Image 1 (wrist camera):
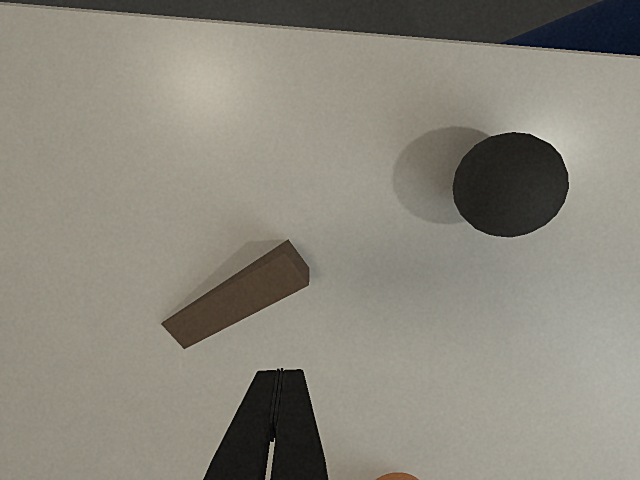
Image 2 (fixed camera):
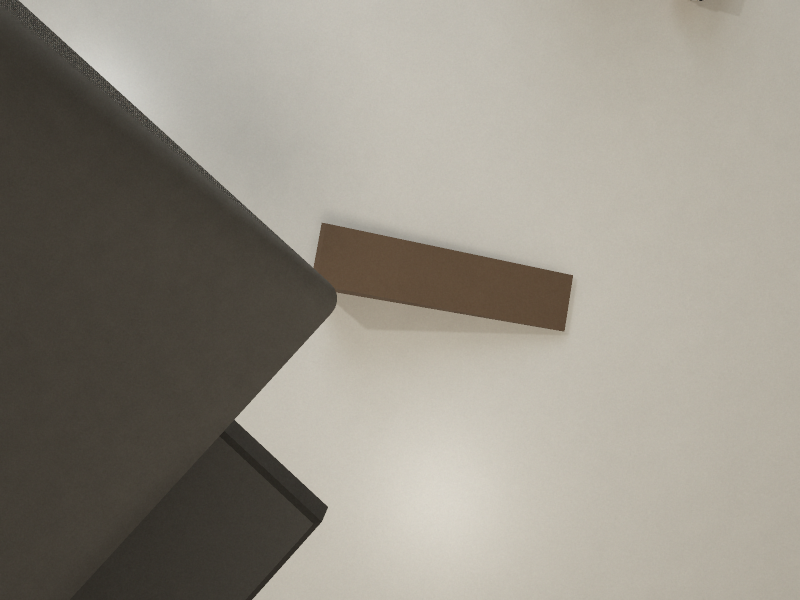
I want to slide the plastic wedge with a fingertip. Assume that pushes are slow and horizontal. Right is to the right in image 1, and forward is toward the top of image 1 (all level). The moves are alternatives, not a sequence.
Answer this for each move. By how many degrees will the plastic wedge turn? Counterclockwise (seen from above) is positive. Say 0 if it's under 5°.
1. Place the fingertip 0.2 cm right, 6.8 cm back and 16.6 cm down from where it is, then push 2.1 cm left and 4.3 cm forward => 30
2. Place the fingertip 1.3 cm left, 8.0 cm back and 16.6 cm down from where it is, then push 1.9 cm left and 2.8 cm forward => 13
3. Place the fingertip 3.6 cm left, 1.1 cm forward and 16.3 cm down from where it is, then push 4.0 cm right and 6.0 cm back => -28
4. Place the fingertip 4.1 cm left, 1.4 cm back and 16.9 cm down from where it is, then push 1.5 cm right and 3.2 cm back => -14
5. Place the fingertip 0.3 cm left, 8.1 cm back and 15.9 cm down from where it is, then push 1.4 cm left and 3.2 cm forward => 11
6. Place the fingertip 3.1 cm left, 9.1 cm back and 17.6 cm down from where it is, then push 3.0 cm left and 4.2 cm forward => -40
